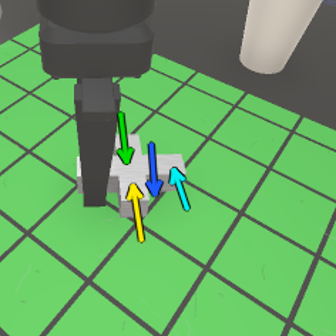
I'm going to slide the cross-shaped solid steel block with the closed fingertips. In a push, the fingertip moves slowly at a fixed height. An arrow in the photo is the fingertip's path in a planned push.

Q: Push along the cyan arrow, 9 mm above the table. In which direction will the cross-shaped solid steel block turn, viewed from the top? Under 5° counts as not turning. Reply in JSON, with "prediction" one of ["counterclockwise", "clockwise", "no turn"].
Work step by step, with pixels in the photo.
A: The push goes from (187, 208) to (174, 170).
In the photo, it goes mostly up.
The center of mass is at (129, 173).
The push's line passes right of the center of mass.
Pushing up, right of the center of mass, turns it counterclockwise.
Answer: {"prediction": "counterclockwise"}
